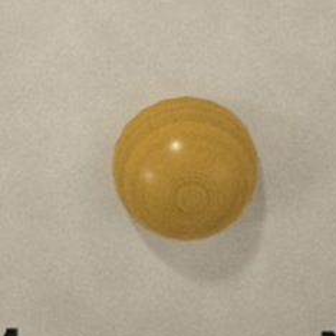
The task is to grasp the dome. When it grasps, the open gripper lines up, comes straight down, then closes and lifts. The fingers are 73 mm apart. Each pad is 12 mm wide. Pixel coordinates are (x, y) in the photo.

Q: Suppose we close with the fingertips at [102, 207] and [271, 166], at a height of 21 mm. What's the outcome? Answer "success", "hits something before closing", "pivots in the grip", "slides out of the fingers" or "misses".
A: slides out of the fingers
